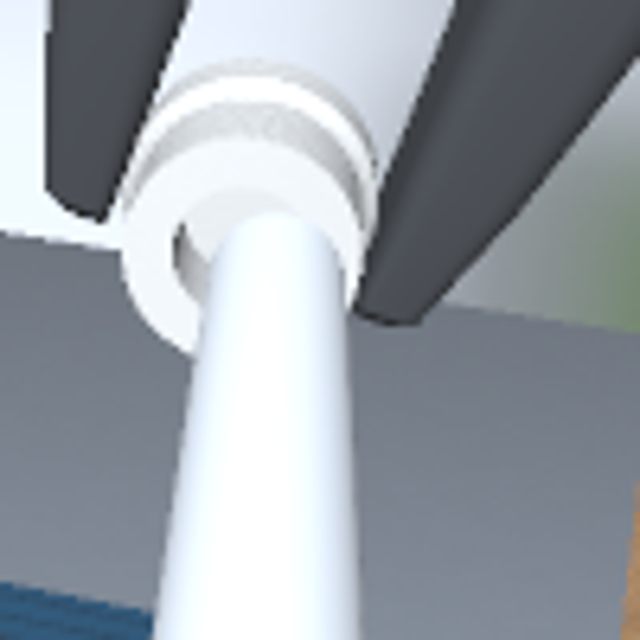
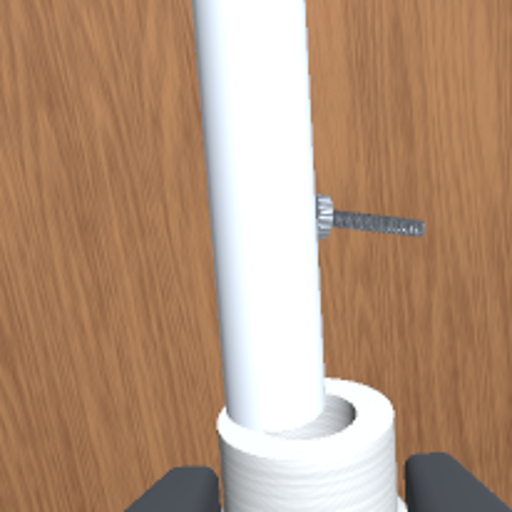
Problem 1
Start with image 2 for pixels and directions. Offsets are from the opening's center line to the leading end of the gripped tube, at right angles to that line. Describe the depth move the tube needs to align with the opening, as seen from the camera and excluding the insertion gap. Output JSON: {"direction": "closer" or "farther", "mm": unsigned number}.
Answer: {"direction": "closer", "mm": 1.2}

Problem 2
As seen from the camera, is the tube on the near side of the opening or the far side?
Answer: far

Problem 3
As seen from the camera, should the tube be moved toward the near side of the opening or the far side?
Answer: near

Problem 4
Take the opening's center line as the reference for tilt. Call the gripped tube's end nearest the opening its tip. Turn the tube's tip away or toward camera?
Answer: toward

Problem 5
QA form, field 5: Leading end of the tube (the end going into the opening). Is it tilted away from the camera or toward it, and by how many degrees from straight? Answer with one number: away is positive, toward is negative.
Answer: 5°

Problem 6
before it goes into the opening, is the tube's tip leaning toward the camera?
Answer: no

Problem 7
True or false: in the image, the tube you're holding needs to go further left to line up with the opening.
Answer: False

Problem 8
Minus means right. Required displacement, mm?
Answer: -3.7 mm

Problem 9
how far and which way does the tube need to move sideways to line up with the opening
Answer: 3.7 mm right
